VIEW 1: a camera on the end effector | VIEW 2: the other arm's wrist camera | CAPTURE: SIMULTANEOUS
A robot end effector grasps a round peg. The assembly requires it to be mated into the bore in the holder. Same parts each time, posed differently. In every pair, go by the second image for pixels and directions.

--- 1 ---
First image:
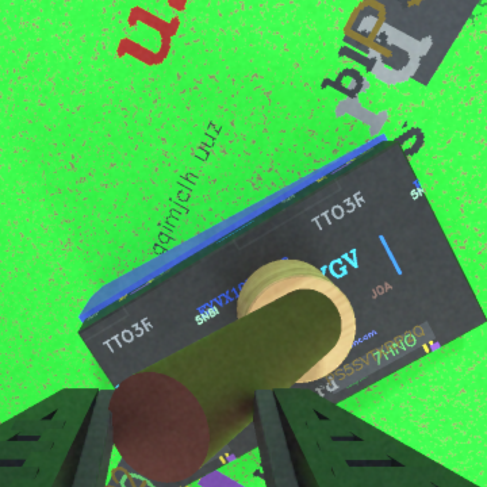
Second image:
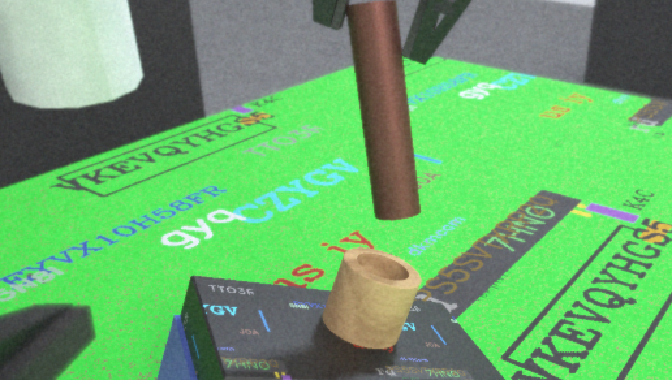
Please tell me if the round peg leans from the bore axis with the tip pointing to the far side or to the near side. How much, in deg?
Near side, 1 degree
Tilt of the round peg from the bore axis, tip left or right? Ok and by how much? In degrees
Right, 27 degrees
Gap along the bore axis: 14.6 mm

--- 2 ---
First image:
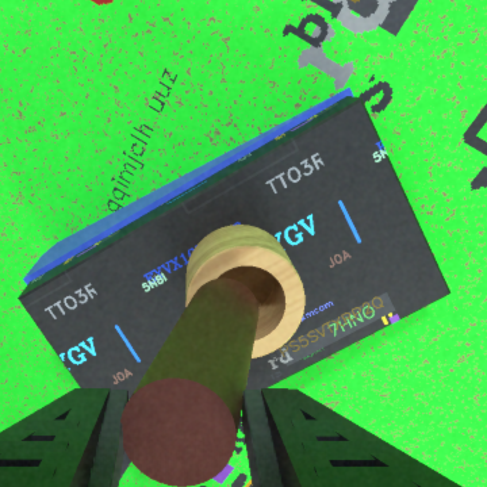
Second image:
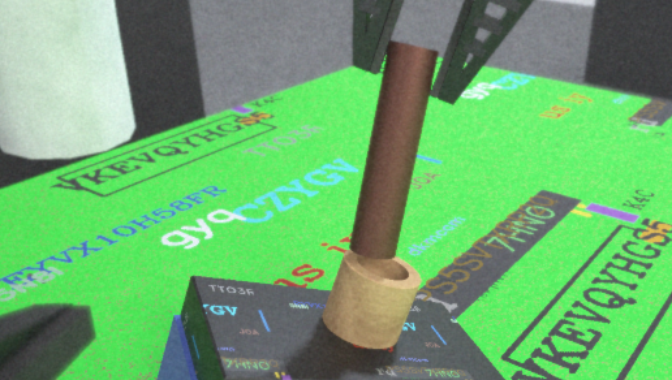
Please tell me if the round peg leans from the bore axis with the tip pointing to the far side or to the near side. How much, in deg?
Near side, 5 degrees
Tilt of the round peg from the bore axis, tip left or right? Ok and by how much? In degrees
Right, 8 degrees
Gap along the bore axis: 3.4 mm
